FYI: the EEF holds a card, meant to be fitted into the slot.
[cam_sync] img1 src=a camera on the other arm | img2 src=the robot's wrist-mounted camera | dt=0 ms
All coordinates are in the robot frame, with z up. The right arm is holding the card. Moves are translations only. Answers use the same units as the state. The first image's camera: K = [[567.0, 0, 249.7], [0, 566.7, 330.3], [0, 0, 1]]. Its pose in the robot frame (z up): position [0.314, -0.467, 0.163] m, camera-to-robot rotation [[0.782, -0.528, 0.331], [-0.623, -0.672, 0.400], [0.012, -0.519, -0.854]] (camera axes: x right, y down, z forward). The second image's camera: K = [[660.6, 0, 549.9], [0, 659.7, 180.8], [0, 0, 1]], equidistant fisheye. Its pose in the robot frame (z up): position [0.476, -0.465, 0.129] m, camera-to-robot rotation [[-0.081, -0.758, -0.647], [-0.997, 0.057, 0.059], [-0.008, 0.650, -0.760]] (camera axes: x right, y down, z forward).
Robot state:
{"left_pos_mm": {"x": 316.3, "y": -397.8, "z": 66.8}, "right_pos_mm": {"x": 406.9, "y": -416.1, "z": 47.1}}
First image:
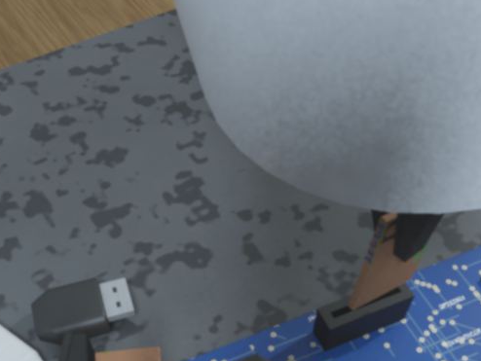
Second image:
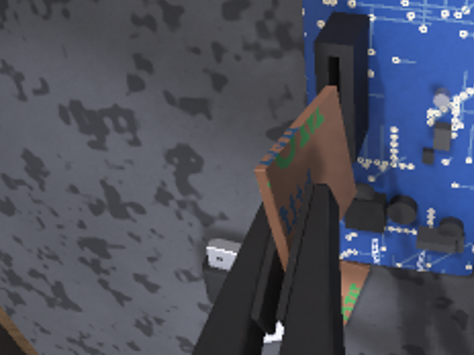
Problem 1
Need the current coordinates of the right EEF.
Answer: {"x": 406.9, "y": -416.1, "z": 47.1}
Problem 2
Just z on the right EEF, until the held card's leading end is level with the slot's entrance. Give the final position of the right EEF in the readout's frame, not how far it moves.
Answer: {"x": 406.9, "y": -416.1, "z": 36.2}
